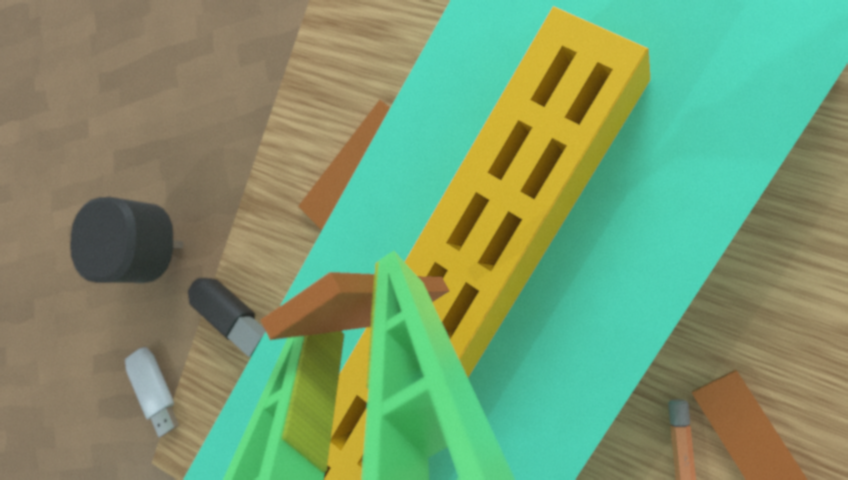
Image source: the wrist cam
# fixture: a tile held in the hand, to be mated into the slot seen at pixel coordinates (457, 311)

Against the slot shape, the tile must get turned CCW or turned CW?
CCW
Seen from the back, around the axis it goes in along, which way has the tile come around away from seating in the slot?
Clockwise
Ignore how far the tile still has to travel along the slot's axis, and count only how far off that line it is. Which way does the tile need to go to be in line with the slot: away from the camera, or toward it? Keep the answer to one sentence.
It needs to go toward the camera.
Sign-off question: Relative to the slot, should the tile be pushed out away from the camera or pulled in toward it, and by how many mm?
In toward the camera, 5.2 mm
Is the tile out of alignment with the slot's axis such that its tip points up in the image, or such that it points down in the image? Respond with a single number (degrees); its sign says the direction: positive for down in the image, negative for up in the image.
0
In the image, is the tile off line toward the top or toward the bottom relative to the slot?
Toward the top
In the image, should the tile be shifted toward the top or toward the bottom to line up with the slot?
Toward the bottom
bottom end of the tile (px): (420, 300)
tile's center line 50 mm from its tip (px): (343, 304)
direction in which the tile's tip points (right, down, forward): [0.36, 0.07, 0.93]
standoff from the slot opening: 19.1 mm
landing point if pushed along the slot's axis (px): (441, 299)
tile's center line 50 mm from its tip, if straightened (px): (343, 304)
